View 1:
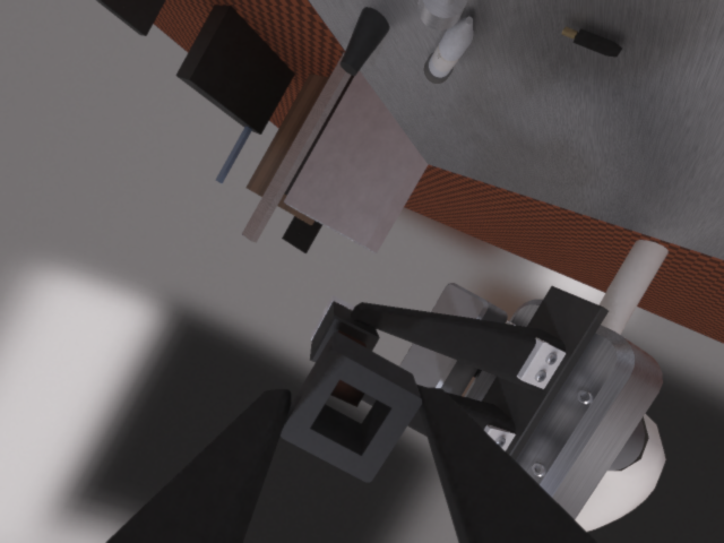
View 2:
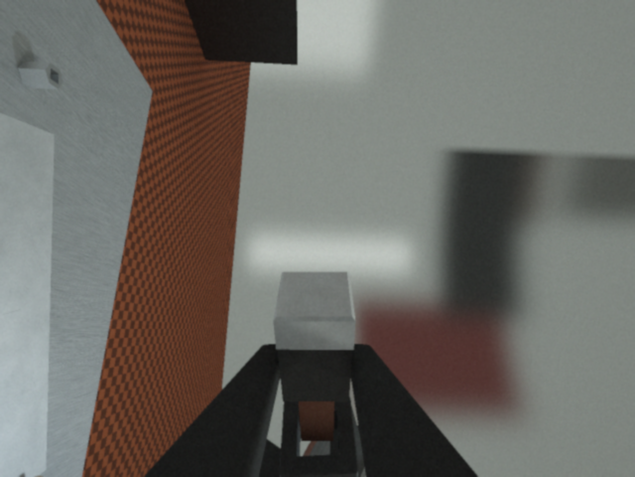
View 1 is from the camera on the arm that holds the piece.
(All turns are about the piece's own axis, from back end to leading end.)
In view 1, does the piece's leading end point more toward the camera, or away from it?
Away
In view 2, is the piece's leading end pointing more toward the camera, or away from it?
Toward
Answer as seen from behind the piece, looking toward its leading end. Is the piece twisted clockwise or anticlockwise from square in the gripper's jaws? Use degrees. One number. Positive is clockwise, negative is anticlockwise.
31
